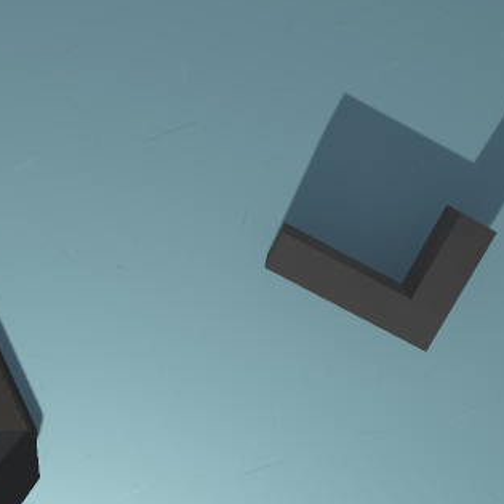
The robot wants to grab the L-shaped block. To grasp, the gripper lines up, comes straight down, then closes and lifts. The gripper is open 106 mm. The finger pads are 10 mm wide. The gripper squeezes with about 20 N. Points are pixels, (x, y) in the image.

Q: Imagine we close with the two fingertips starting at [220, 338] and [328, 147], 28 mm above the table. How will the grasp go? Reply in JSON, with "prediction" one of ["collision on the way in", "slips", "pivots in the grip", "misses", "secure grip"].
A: {"prediction": "secure grip"}
